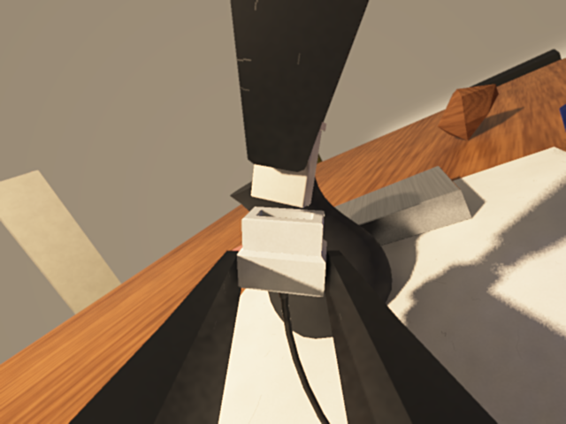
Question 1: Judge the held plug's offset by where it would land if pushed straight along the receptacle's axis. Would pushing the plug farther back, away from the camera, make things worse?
No

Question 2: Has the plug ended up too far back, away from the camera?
No

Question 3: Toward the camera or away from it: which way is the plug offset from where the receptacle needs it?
Toward

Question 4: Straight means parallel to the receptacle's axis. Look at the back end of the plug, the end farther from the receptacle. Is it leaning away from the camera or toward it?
Away

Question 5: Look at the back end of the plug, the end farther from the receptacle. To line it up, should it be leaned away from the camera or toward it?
Toward it

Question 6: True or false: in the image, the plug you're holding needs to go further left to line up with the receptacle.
False

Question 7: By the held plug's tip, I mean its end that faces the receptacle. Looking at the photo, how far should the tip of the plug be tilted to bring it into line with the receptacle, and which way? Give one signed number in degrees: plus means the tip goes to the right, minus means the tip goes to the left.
7°

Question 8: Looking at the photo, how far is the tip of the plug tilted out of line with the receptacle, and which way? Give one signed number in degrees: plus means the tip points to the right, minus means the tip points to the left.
-7°

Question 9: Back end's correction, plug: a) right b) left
b
